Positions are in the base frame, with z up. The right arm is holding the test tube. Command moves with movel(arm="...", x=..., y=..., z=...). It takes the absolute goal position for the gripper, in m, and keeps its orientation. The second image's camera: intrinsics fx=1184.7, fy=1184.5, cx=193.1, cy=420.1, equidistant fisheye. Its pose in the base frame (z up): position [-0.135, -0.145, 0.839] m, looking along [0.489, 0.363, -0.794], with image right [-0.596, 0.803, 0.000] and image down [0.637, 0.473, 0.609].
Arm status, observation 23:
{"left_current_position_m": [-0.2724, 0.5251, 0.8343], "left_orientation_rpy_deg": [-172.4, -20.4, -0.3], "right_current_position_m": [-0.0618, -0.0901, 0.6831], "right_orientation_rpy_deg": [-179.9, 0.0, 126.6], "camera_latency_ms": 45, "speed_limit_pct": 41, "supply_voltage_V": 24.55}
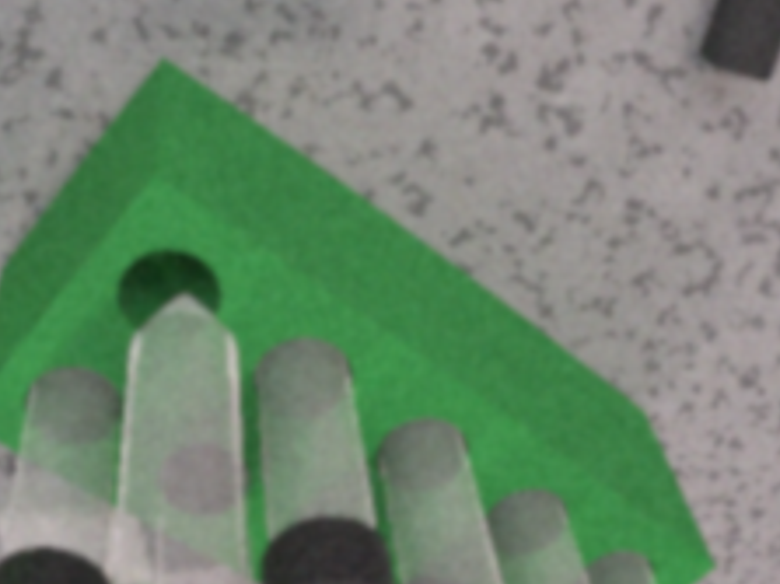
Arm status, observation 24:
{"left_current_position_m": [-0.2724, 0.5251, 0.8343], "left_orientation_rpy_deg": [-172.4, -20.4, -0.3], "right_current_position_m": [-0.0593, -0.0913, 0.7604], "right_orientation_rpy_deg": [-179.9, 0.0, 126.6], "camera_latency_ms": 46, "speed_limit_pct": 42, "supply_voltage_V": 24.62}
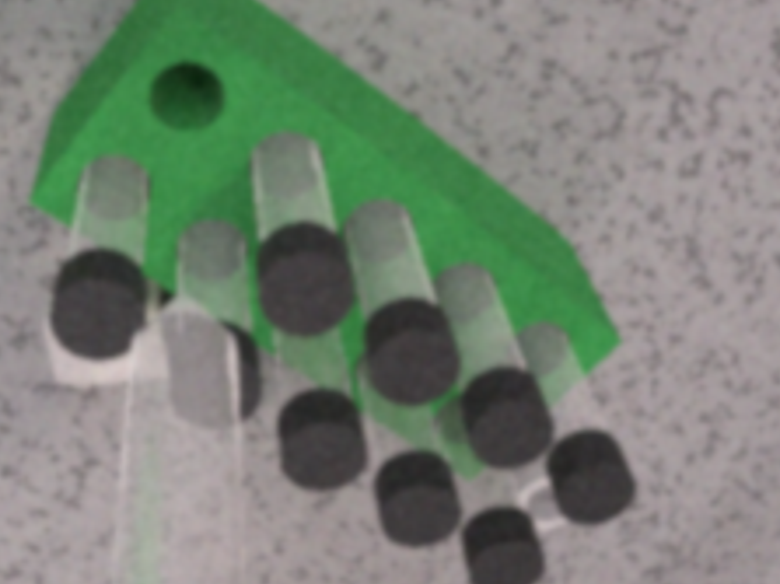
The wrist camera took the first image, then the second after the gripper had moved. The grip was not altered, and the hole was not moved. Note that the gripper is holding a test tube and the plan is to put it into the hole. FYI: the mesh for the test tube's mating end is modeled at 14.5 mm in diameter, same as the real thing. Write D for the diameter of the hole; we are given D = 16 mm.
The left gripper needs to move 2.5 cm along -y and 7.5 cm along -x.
movel(arm="left", x=-0.3474, y=0.5001, z=0.8343)

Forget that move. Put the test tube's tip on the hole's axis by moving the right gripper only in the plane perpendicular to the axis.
movel(arm="right", x=-0.0592, y=-0.0913, z=0.7604)
